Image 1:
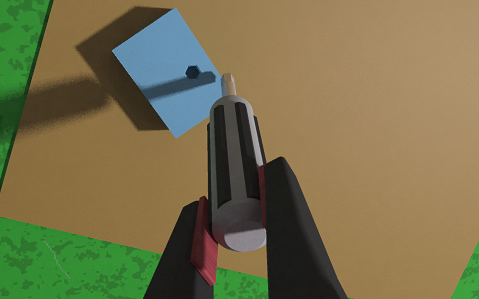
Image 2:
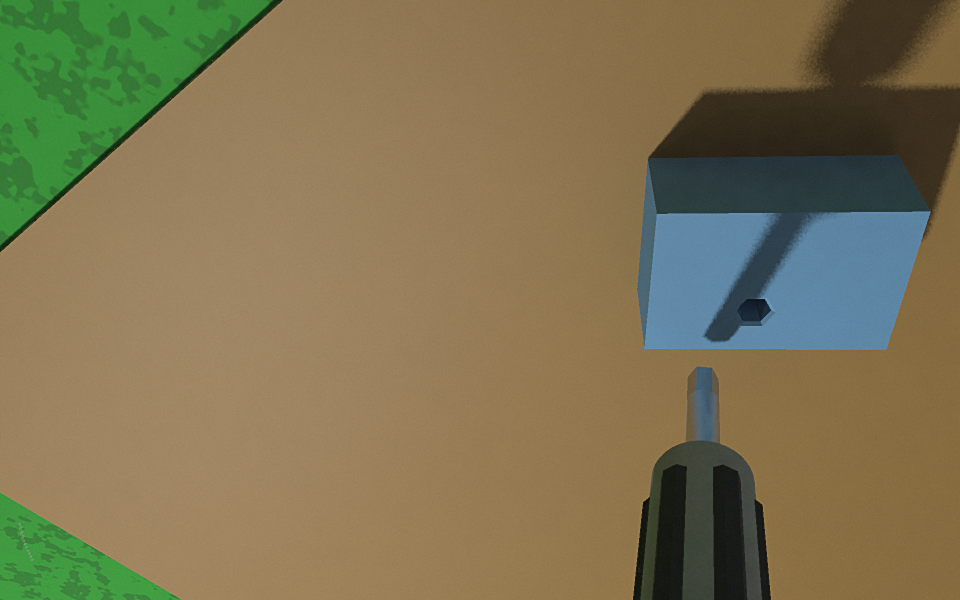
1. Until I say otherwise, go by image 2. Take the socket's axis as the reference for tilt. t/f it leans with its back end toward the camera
true

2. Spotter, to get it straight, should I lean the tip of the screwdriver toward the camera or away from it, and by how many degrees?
Toward the camera, 17.4°

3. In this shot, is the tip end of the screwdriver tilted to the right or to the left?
It's tilted to the right.

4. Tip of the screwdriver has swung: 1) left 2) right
2

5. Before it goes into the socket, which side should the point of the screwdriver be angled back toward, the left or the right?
It should be angled back toward the left.

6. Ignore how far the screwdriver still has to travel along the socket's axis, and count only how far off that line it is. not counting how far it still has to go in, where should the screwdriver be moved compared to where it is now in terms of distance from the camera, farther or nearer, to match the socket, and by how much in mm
nearer, 8 mm

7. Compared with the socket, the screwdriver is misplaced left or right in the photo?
Left

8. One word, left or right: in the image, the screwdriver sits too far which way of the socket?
left

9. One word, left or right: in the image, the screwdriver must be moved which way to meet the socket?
right
